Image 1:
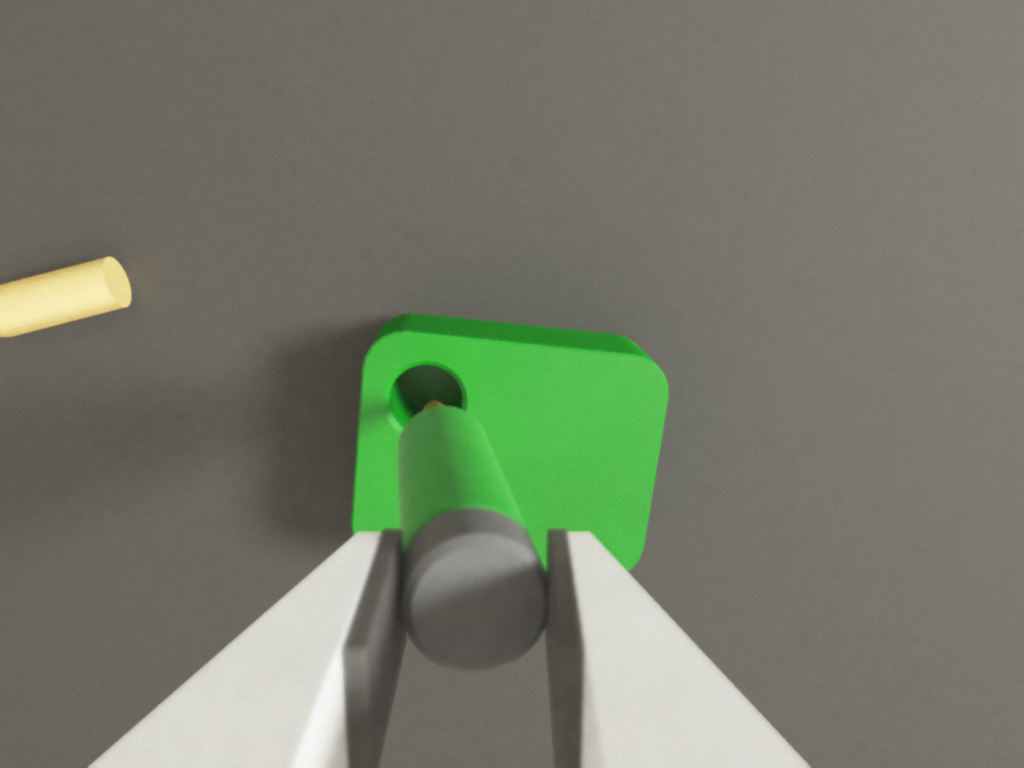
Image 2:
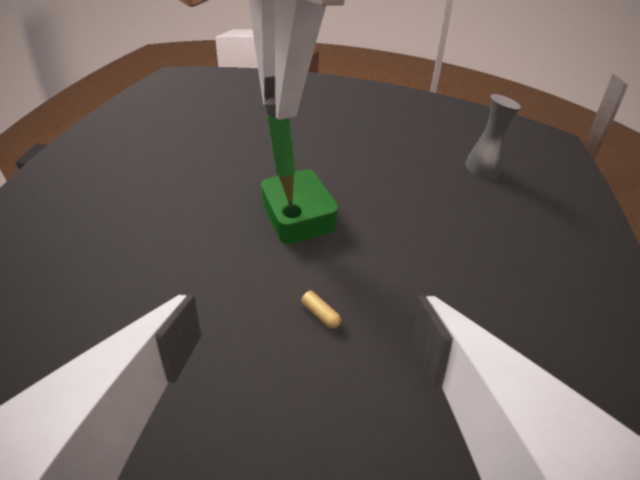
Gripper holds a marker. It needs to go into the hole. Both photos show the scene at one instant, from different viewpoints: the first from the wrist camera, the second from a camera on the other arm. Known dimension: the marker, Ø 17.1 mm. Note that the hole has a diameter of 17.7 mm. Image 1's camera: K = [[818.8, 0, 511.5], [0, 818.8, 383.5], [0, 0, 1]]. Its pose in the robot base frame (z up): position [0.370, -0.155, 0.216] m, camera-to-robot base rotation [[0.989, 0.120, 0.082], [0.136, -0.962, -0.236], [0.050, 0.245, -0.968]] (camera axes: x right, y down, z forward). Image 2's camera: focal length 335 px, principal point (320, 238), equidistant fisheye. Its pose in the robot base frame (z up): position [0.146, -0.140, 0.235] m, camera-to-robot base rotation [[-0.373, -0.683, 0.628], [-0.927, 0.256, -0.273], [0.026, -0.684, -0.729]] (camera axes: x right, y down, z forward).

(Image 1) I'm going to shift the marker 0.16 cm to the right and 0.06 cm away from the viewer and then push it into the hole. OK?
Not yet. That move goes the wrong way. Tilt the marker's tail end 5° to the left and 4° away from the viewer, pivoting on its leading end. Move the marker 0.16 cm to the left and 0.06 cm away from the viewer. Then slide it straight in.
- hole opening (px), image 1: (425, 401)
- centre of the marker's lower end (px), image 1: (432, 402)
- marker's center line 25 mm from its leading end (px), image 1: (438, 429)
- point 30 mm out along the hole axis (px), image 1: (418, 440)
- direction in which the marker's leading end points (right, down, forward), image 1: [-0.14, -0.20, 0.97]
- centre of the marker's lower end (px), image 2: (291, 208)
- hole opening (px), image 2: (292, 210)
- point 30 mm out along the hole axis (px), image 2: (291, 185)
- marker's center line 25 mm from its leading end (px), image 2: (288, 186)
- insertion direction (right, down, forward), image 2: [-0.03, 0.68, 0.73]
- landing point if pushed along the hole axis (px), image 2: (291, 209)
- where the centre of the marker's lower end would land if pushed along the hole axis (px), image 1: (432, 400)
